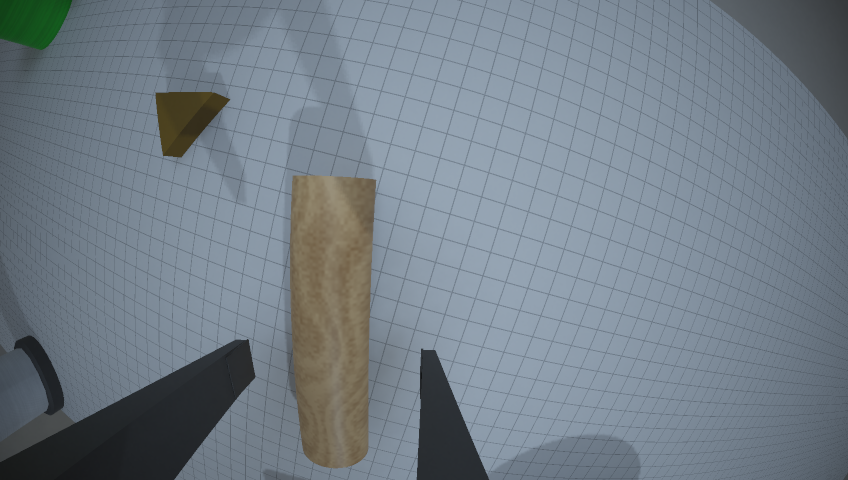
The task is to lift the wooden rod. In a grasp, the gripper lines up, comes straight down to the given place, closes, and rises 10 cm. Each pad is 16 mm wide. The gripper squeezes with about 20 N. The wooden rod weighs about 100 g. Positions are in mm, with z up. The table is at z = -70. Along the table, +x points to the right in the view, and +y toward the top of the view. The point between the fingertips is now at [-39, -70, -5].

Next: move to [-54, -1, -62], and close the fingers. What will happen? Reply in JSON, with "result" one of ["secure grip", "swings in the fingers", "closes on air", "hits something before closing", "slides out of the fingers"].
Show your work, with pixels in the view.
Open fingertips: [266, 179] and [391, 173]
Their height above the table: 8 mm
Way in: clear.
The fingers overlap it by 30 mm from their tips.
Width at the pads: 37 mm
Once gripped, the pads press on it head-on.
Weight: about 100 g
Center of mass: [330, 332], 72 mm horizontally from the middle of where it's gripped
The pads can hold that.
Answer: {"result": "secure grip"}

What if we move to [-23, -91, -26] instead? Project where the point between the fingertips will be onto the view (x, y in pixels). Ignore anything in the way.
[383, 388]

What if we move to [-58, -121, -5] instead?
[300, 462]

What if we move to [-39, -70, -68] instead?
[362, 309]

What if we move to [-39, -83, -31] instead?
[348, 365]

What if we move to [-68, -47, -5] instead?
[248, 300]

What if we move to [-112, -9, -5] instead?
[153, 198]

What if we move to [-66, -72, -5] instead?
[263, 364]
